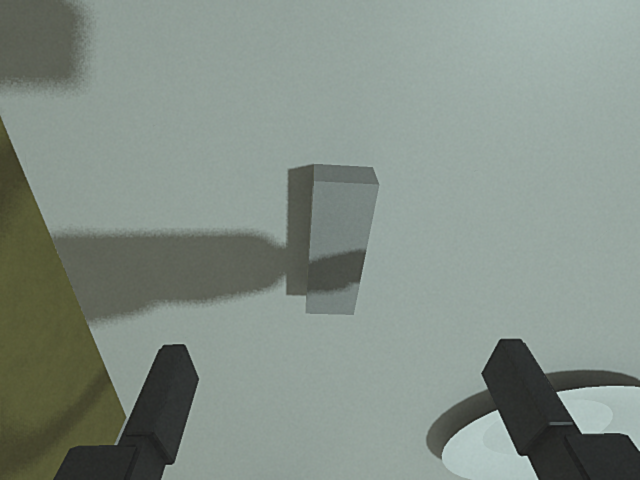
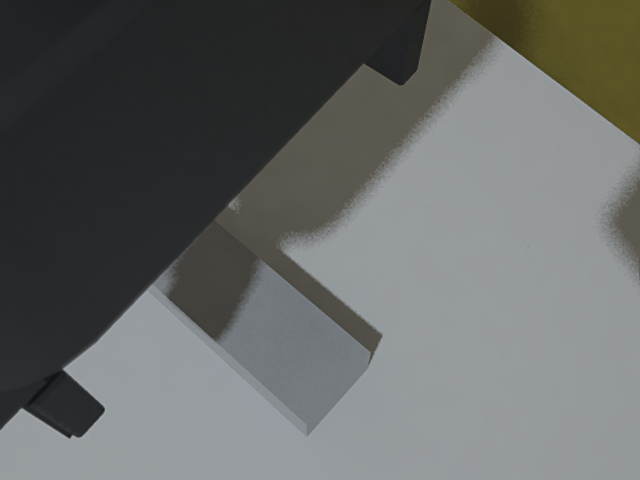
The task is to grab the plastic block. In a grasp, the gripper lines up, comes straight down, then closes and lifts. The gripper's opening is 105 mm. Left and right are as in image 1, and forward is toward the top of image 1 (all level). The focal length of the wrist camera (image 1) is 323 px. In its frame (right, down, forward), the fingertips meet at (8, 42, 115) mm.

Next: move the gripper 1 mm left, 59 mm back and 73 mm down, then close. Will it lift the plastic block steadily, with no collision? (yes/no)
no

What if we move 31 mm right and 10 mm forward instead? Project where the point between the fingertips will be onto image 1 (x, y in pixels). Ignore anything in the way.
(435, 340)

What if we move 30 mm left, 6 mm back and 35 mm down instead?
(269, 299)

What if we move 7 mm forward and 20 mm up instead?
(349, 408)

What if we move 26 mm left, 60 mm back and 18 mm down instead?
(283, 397)
